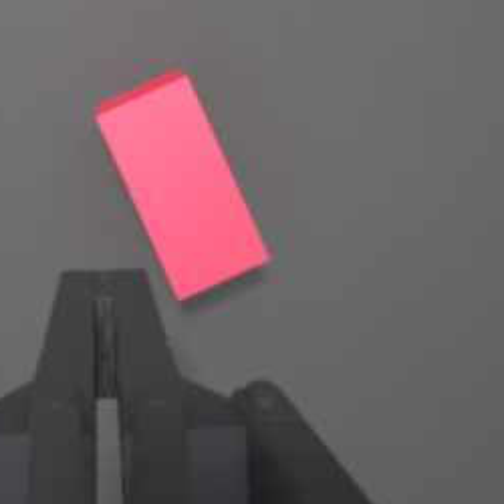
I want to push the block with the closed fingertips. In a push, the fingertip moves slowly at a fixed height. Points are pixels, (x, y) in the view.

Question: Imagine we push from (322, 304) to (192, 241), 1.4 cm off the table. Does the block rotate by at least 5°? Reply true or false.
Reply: true
